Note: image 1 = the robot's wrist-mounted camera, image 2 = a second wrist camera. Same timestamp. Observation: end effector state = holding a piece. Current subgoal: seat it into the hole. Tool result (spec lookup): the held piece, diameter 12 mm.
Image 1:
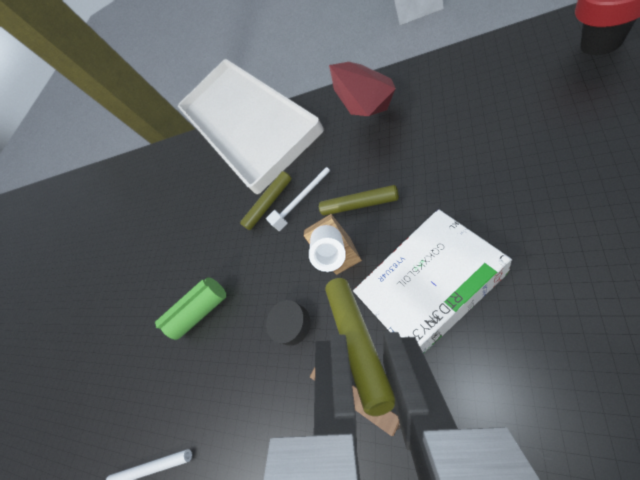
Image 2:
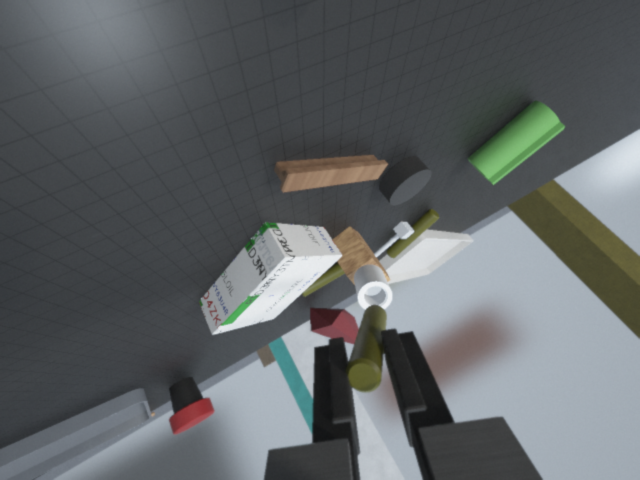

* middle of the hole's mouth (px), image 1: (327, 255)
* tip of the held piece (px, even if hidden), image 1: (336, 285)
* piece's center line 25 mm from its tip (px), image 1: (350, 324)
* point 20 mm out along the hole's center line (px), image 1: (328, 269)
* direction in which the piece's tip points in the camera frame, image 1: [-0.20, -0.56, 0.80]
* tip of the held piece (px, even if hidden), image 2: (375, 315)
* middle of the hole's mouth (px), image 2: (375, 296)
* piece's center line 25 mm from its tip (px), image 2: (371, 333)
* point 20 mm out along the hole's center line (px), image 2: (381, 315)
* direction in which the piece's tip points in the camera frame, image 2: [0.24, -0.10, 0.97]
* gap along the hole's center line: 27.1 mm
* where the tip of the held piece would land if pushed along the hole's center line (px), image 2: (367, 289)
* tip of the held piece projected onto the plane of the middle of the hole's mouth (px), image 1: (334, 263)

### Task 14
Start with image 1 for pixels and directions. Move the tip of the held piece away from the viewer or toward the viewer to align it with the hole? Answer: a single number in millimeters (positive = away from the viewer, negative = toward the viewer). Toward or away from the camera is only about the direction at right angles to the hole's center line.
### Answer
-5.8

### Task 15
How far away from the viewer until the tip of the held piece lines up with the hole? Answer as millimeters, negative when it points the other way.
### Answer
-5.8

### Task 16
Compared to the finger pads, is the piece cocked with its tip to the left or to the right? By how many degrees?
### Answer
10.8° left

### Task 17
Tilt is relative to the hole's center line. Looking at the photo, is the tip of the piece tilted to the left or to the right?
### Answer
To the left.

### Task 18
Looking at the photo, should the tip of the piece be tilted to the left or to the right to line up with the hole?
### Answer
To the right.

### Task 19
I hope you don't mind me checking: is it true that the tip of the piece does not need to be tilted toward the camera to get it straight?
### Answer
Yes

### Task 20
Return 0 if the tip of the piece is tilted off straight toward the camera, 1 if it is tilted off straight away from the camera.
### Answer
0

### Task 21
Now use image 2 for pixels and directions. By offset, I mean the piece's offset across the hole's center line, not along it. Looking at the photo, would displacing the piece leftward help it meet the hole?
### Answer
No

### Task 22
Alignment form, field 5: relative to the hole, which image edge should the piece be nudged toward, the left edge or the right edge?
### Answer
Right edge

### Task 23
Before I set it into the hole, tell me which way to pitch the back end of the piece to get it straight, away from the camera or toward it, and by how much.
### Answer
Away from the camera by 17.4°

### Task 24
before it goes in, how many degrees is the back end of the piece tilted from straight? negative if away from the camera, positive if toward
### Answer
+17.4°
